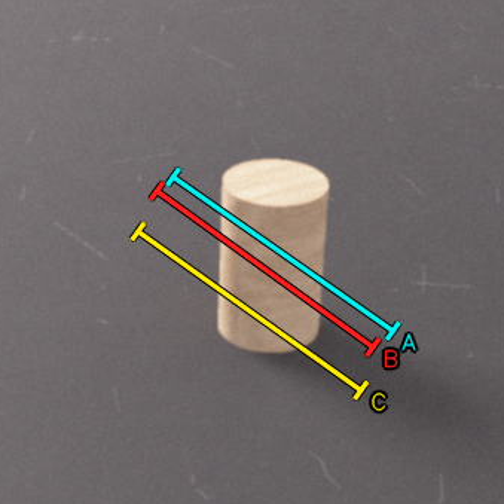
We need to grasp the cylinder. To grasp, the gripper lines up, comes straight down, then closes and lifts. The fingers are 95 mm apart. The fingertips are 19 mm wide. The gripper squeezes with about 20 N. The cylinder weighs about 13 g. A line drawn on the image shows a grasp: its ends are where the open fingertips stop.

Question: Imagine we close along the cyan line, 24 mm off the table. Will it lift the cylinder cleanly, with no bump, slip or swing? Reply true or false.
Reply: true
